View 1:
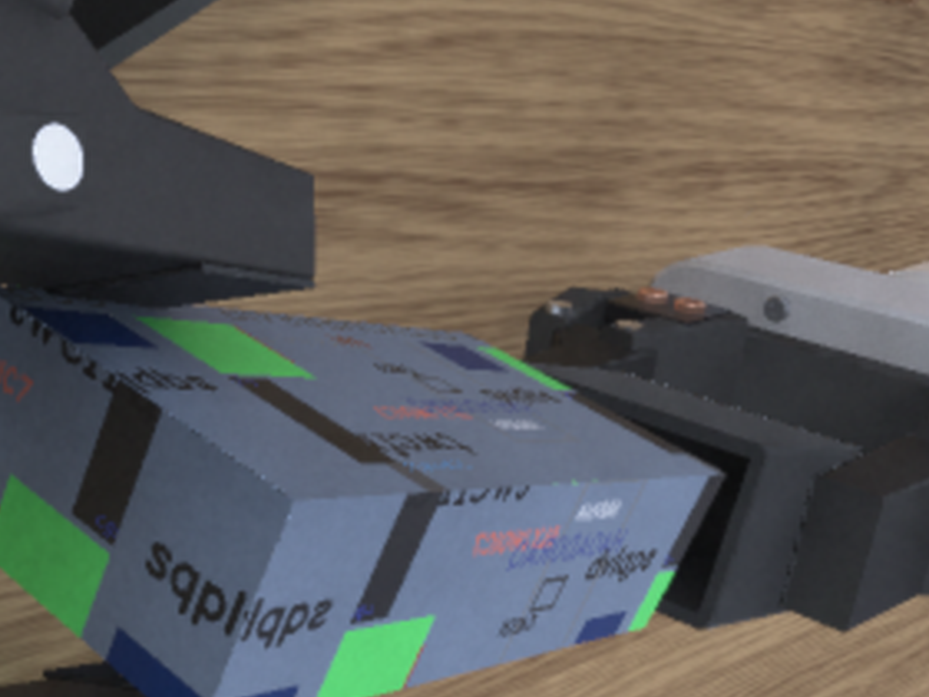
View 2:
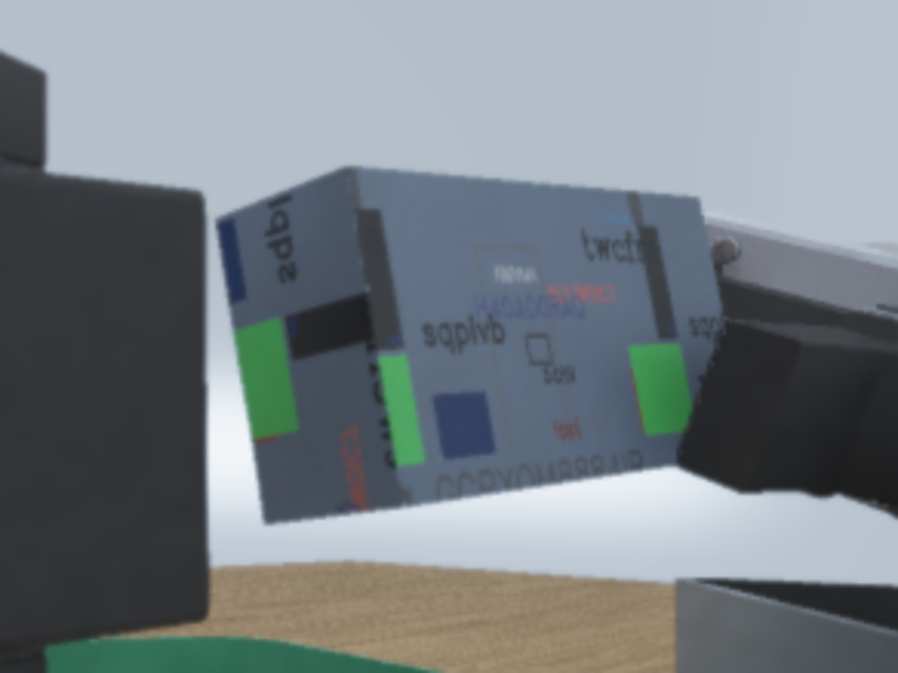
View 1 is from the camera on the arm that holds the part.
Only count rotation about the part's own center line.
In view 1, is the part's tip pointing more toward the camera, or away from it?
Away
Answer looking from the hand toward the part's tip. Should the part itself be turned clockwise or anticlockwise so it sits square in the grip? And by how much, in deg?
29° anticlockwise
